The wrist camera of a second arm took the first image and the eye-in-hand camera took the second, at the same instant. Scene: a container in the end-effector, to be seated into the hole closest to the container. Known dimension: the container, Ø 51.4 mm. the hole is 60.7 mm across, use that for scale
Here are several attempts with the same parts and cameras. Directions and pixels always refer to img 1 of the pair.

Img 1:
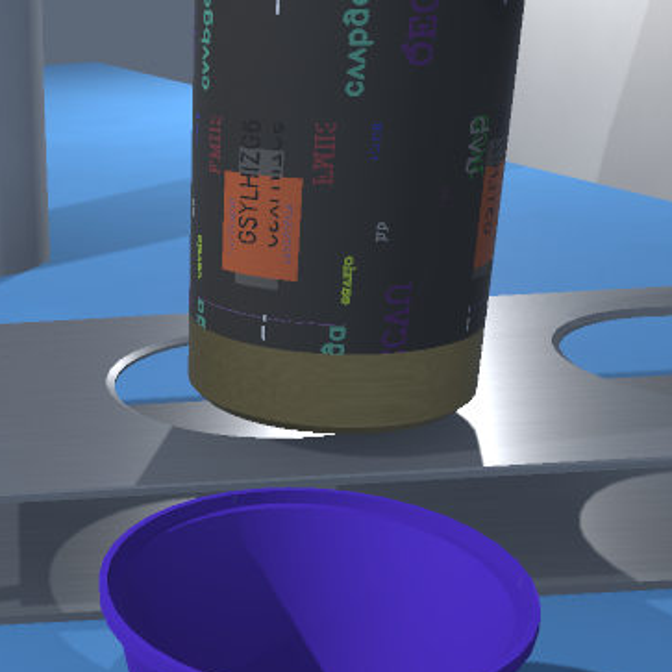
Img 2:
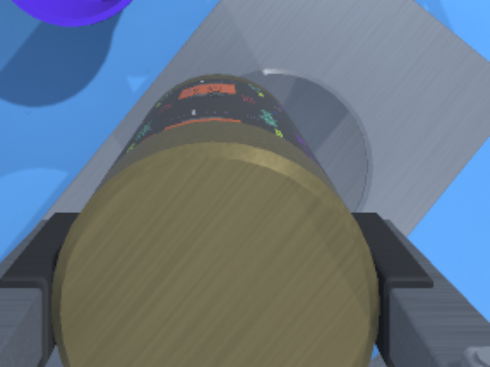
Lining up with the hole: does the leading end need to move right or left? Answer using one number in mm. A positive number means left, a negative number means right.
11.9
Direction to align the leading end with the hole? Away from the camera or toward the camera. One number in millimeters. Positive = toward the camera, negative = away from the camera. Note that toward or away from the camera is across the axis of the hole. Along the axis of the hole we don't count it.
-15.5

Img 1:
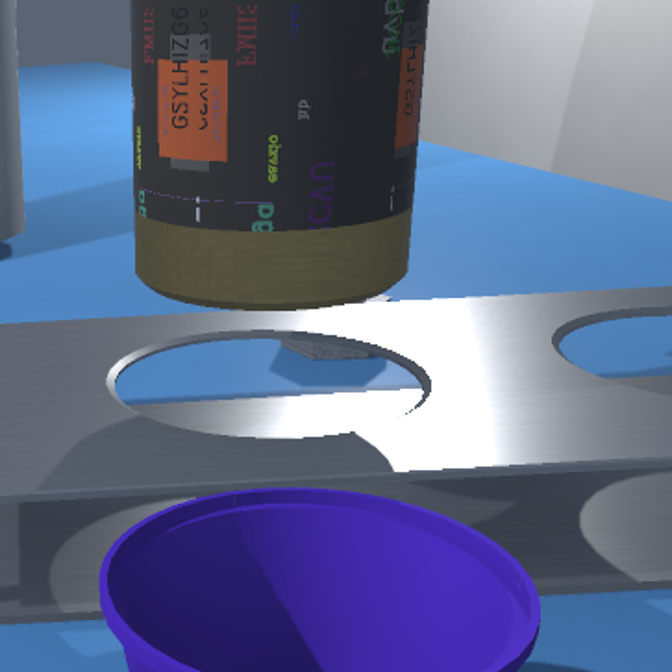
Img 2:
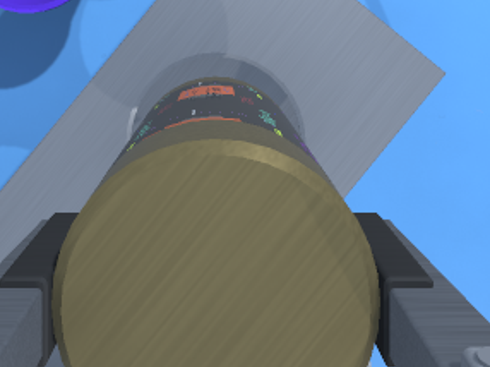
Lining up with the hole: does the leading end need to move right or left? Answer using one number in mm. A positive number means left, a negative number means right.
0.0
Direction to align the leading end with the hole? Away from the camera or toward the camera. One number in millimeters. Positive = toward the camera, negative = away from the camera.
0.0

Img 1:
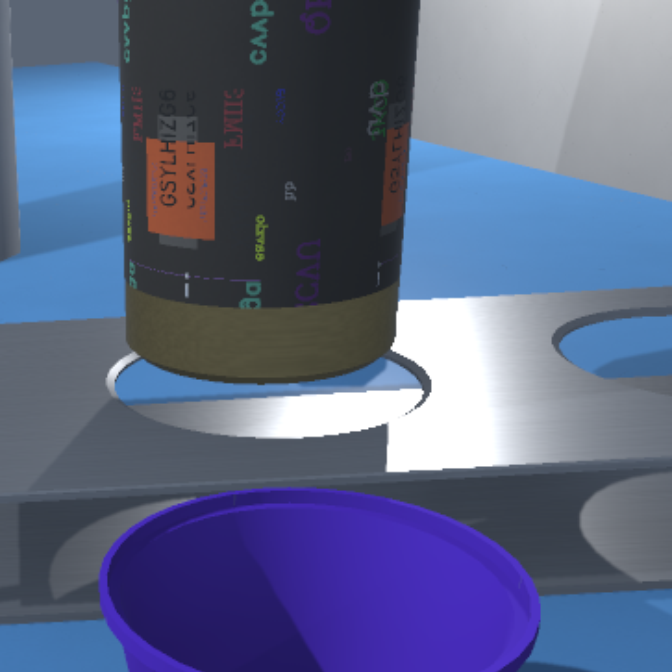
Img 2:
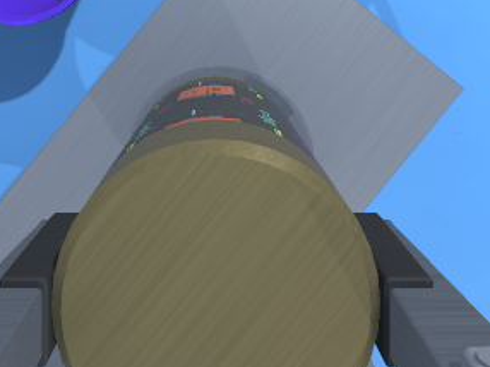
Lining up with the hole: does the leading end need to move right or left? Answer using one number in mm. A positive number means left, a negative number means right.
-1.7
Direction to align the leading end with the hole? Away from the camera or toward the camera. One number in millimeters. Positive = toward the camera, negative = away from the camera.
-3.6

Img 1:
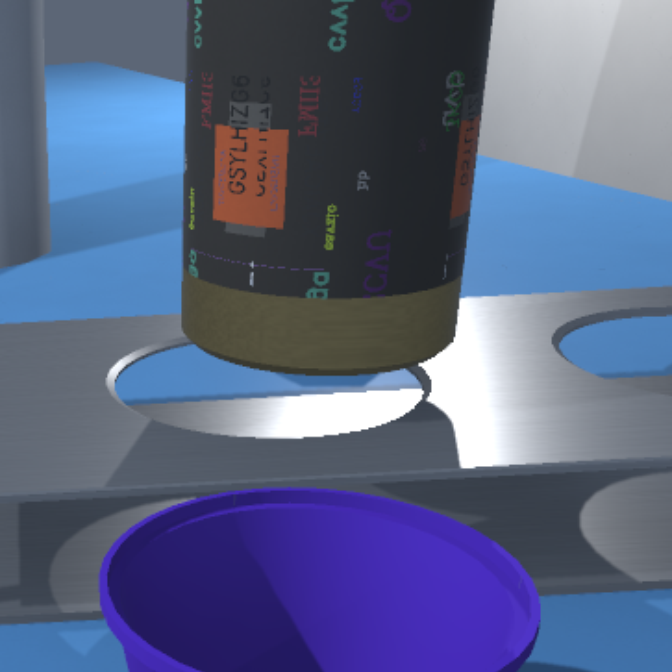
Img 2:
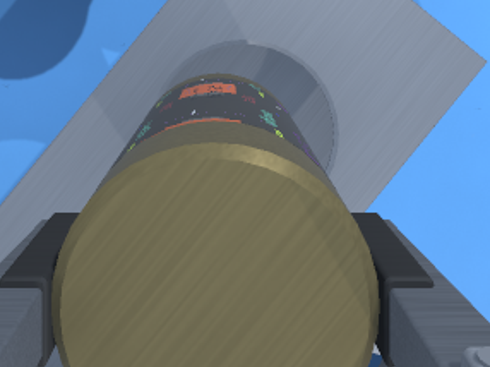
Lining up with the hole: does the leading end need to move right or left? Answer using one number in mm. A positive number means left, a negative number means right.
9.2
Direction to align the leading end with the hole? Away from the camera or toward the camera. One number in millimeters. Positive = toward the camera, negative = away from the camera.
-2.1
